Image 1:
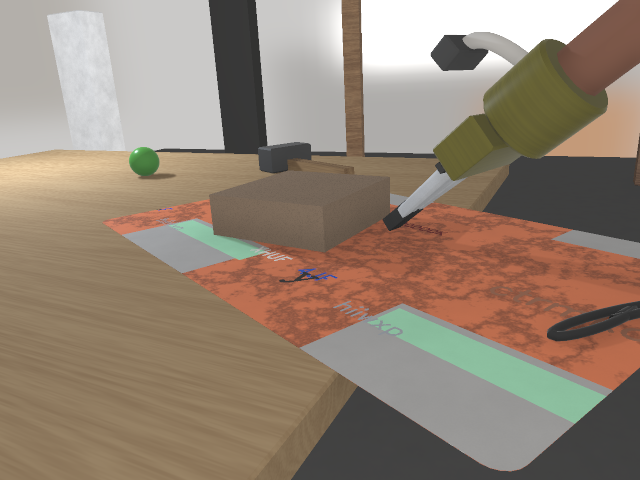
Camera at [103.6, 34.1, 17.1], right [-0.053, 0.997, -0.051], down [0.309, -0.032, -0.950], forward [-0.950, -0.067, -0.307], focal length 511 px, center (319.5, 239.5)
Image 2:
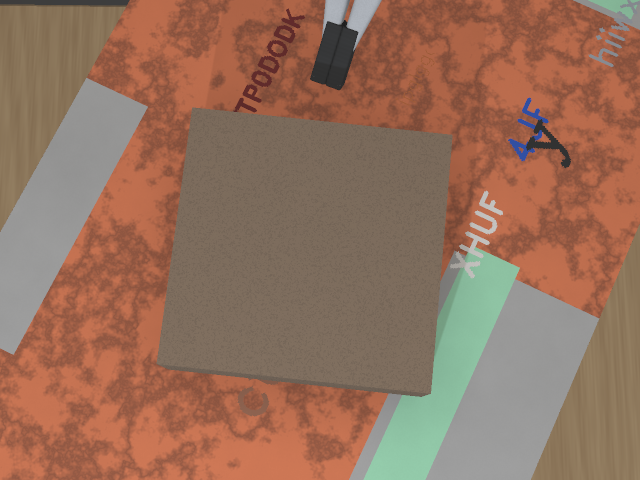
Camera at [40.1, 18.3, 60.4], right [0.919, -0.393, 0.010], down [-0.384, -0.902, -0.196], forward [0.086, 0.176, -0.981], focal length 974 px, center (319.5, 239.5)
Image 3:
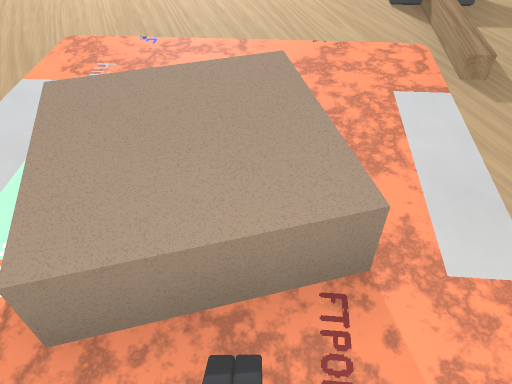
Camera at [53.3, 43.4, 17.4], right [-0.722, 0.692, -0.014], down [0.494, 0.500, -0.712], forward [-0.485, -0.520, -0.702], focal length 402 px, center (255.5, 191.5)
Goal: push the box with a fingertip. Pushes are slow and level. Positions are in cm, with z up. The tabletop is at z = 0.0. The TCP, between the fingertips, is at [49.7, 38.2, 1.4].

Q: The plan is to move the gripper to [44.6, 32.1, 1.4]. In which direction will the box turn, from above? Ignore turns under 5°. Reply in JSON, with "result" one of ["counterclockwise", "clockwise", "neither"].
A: {"result": "counterclockwise"}

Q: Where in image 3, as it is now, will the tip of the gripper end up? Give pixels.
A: [231, 219]

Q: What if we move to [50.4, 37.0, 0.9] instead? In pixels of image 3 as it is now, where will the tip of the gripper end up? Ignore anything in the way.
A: [202, 368]

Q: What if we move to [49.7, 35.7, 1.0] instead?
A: [197, 334]
